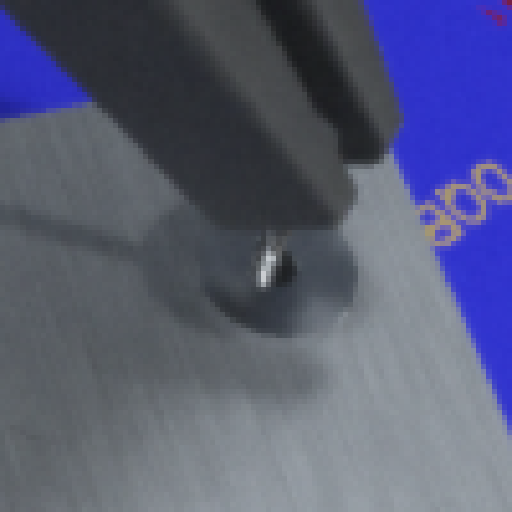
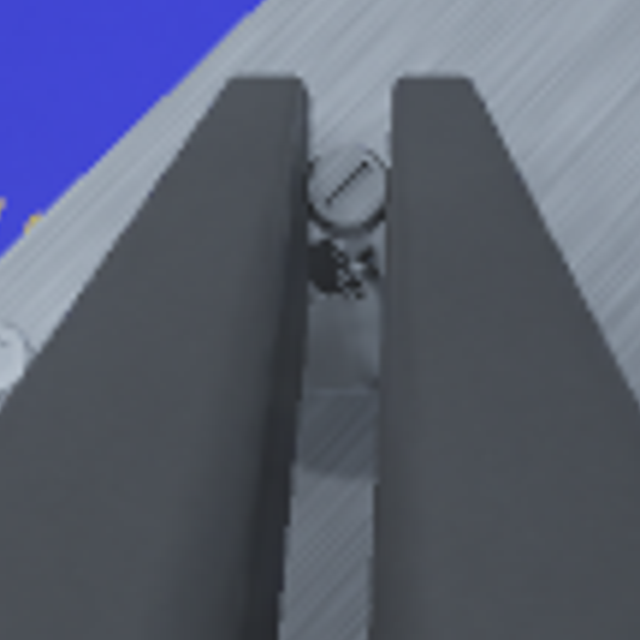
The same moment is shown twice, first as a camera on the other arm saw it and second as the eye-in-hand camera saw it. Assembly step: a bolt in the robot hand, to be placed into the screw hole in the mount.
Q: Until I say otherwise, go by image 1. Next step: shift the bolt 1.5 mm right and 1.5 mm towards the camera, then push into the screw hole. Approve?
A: Not yet. That move goes the wrong way. Tilt the bolt's top 2.2° left, pivoting on its tip. Shift the bolt 1.5 mm right and 1.5 mm away from the camera. Then slide it straight in.
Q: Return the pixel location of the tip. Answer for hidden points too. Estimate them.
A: (261, 273)
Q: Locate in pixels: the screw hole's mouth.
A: (277, 267)
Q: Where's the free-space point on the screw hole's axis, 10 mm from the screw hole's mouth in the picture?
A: (291, 217)
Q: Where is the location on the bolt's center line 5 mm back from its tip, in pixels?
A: (270, 248)
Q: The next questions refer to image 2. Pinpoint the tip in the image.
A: (359, 279)
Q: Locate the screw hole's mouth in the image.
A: (334, 265)
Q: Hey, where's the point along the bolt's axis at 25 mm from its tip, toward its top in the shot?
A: (348, 192)
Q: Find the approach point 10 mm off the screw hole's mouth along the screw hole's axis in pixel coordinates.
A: (335, 236)
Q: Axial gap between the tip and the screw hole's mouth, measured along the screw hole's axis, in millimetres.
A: 0.2 mm
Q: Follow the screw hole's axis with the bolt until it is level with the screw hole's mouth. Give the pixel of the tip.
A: (359, 280)
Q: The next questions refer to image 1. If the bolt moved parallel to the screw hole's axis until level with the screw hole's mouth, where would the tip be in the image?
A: (261, 274)
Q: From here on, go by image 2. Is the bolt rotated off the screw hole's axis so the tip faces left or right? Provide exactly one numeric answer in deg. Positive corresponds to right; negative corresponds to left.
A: 2.3
